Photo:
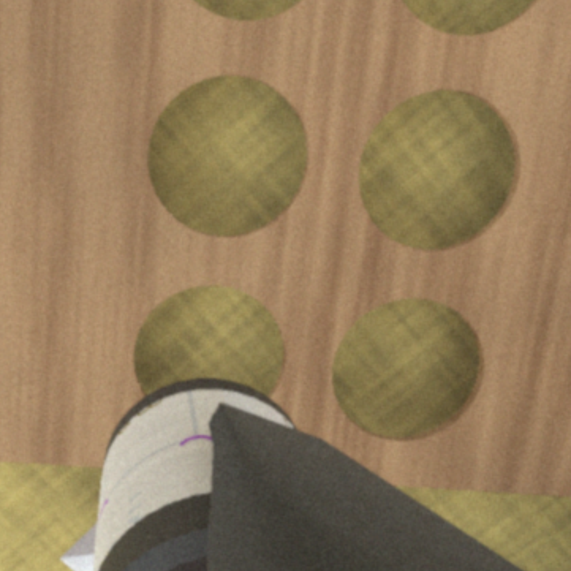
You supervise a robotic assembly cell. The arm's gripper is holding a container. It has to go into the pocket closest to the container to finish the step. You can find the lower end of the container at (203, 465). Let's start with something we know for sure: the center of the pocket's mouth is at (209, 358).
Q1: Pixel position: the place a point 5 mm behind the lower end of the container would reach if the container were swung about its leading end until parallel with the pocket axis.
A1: (206, 480)
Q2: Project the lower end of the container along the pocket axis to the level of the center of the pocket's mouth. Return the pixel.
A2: (184, 373)
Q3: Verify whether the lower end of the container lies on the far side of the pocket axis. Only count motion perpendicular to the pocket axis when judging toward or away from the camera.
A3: Yes
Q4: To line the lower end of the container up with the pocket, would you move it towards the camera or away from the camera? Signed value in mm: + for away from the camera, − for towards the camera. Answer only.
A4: -2.1
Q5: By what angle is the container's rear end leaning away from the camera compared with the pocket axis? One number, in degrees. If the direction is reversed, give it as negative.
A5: 2
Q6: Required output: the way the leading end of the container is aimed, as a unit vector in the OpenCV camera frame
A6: [0.02, -0.23, 0.97]
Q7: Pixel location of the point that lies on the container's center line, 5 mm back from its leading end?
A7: (206, 481)
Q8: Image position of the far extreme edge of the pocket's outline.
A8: (226, 426)
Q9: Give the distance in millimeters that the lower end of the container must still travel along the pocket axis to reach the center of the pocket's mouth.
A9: 44.1 mm
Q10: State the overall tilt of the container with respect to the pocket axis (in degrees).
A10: 2
